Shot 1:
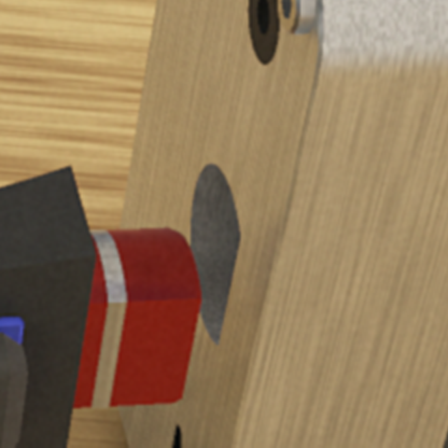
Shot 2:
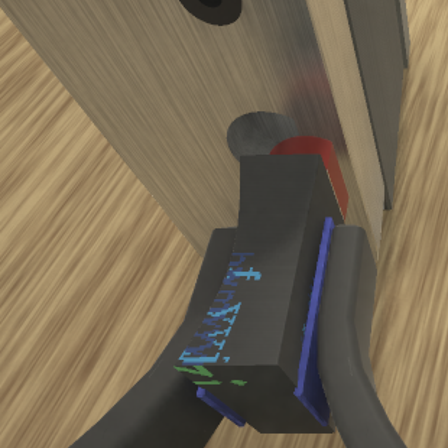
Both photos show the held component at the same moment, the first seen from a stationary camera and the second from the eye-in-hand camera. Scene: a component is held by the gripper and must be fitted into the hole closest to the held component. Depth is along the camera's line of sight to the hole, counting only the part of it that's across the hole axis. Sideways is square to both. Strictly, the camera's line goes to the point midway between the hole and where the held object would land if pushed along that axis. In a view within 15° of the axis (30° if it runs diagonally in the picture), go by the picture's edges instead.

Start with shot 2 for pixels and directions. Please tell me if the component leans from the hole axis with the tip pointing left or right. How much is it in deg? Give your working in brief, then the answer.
Tip at (315, 168)
30 mm back along its center line: (287, 309)
If it were straight, that would be at (288, 309)
The difference has a component of 1.1 px left
At about 6.74 px/mm, that's 1.1 / 6.74 = 0.2 mm
Its tail end leans asin(0.2 / 30) = 0° that way
So: 0°

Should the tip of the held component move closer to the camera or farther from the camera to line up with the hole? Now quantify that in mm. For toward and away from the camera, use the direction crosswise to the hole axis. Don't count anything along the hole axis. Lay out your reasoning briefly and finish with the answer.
Shot 2: tip at (315, 168), hole at (276, 149)
Shot 1: tip at (180, 315), hole at (215, 254)
Let g be the gap along the axis, d the offset away from shot 2's camera, and s the offset to the right in shot 2
s ≈ 7.5 mm
In shot 2 it looks 1.1 mm out along the axis: 0.72 g + 0.69 d - 0.03 s = 1.1
In shot 1 it looks 3.6 mm out along the axis: 0.96 g + 0.26 d - 0.1 s = 3.6
Solving: g = 5.6 mm, d = -3.9 mm
So: 3.9 mm farther
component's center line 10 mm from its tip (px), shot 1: (78, 320)
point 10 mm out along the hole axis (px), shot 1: (117, 258)
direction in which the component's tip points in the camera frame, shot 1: [0.99, -0.02, 0.14]
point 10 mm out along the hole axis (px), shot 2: (266, 188)
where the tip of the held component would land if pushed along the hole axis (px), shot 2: (320, 147)
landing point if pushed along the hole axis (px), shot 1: (238, 312)

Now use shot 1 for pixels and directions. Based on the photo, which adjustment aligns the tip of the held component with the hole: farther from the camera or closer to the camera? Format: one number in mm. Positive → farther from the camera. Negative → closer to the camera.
+6.3

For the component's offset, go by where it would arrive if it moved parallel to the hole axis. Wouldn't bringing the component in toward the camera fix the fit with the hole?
No
